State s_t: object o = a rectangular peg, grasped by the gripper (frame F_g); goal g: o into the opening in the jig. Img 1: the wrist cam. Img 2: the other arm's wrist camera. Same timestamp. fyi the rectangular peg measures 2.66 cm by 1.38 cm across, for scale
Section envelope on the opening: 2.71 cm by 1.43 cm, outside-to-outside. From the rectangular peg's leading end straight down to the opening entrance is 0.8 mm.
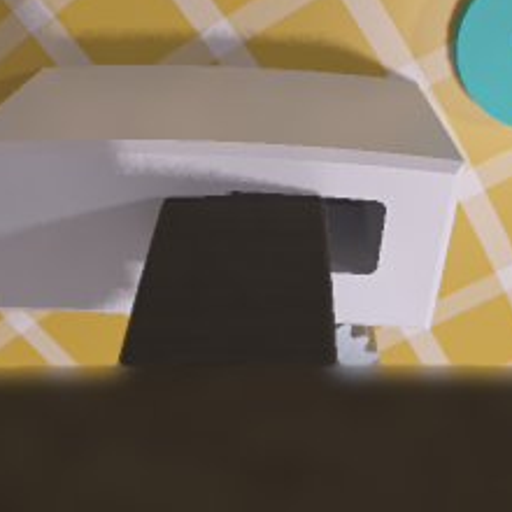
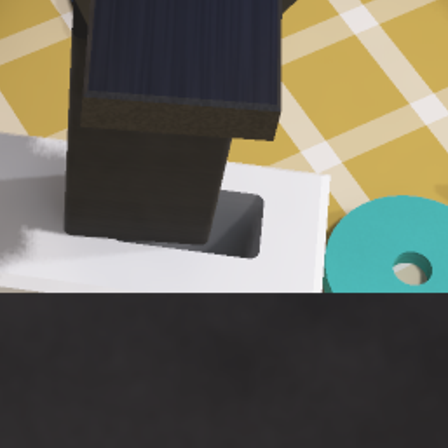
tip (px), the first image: [244, 231]
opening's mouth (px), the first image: [301, 233]
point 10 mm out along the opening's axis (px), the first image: [302, 263]
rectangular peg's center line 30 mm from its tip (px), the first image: [232, 351]
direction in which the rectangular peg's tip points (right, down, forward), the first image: [0.01, -0.73, 0.68]
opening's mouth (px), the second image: [188, 217]
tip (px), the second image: [137, 207]
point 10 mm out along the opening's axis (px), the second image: [194, 186]
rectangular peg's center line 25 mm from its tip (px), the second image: [147, 134]
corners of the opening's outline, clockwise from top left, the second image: [119, 176], [264, 195], [258, 260], [110, 240]
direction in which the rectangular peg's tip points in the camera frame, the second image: [-0.01, 0.37, 0.93]
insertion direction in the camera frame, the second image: [-0.02, 0.45, 0.89]
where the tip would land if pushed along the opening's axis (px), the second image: [137, 209]
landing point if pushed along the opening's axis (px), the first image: [244, 229]
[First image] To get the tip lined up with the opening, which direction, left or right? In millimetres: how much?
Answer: right, 9 mm
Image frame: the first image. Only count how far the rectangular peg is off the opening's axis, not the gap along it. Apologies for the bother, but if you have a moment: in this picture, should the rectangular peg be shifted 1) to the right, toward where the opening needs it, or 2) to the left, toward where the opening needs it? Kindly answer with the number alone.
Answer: 1
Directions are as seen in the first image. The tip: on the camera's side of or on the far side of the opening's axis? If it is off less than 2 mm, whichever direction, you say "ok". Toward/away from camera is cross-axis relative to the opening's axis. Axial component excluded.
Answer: ok
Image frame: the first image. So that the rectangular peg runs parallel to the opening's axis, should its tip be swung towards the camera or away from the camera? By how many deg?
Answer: away, 5.1 degrees
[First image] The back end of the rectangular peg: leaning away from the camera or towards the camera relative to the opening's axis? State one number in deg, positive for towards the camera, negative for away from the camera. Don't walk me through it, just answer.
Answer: -5.1
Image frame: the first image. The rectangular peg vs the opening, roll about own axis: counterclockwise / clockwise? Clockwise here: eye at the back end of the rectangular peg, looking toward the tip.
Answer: counterclockwise
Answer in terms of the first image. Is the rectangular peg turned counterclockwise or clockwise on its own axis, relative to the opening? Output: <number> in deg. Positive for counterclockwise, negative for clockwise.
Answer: 3.9
